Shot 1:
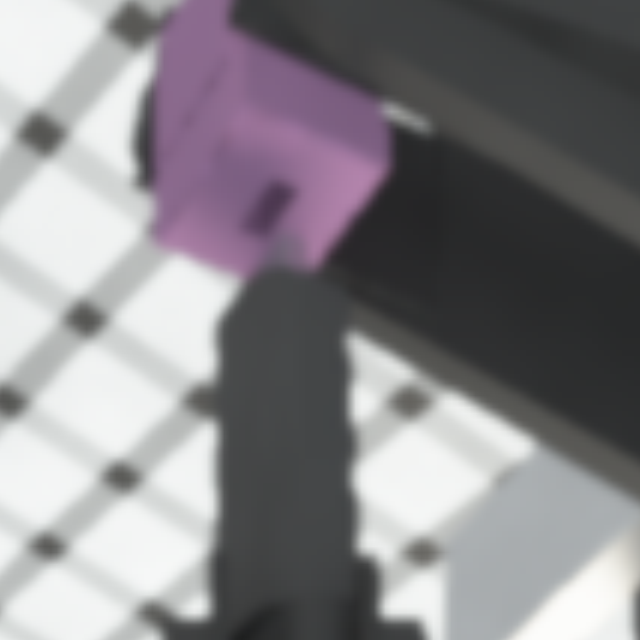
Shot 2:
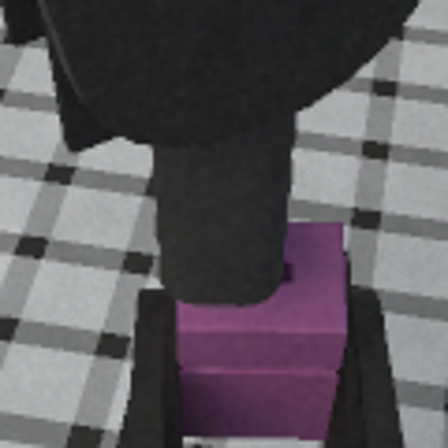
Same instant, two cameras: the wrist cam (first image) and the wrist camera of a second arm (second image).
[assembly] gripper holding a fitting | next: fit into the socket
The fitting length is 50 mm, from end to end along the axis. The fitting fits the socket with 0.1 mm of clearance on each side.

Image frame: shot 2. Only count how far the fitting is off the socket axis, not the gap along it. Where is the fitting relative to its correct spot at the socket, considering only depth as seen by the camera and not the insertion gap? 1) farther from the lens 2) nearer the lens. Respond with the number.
2
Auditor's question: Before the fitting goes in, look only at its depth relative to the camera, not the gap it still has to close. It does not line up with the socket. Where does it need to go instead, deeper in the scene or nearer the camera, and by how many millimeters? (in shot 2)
Deeper in the scene, 2.8 mm
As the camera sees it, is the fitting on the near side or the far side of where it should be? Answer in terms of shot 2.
the near side
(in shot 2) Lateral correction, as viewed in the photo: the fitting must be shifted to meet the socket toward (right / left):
Right
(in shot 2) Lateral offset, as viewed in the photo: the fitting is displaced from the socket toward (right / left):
Left
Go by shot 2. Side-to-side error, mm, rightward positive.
-3.4 mm
